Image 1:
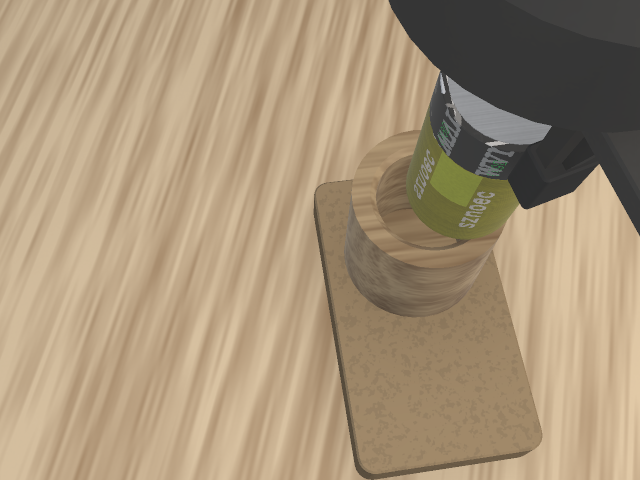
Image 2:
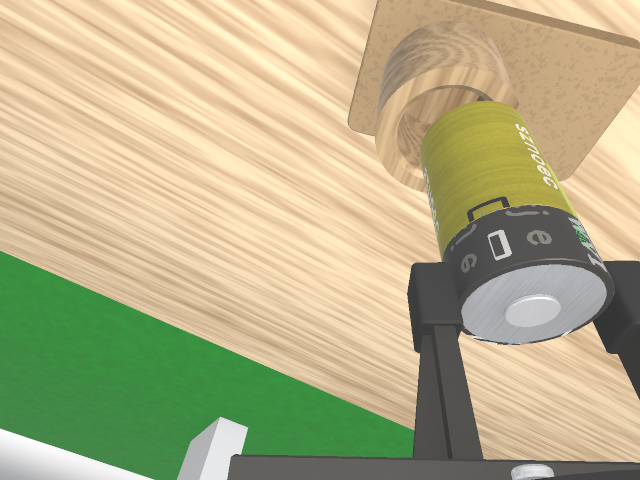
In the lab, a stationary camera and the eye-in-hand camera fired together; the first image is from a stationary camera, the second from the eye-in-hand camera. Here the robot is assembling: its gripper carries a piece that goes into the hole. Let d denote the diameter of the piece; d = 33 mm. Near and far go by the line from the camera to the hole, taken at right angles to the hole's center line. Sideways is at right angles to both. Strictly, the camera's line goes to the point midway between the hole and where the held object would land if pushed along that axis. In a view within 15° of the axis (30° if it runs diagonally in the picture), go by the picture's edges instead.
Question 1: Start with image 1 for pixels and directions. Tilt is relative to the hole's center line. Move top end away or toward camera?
away
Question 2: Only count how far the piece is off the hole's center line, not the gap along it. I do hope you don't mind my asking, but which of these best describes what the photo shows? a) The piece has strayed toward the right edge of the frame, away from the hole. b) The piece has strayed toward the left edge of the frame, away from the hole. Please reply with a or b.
a
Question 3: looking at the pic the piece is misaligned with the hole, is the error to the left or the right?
to the right
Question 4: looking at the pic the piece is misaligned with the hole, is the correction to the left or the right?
to the left
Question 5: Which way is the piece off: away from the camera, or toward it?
toward
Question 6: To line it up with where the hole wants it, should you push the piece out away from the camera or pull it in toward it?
Push out
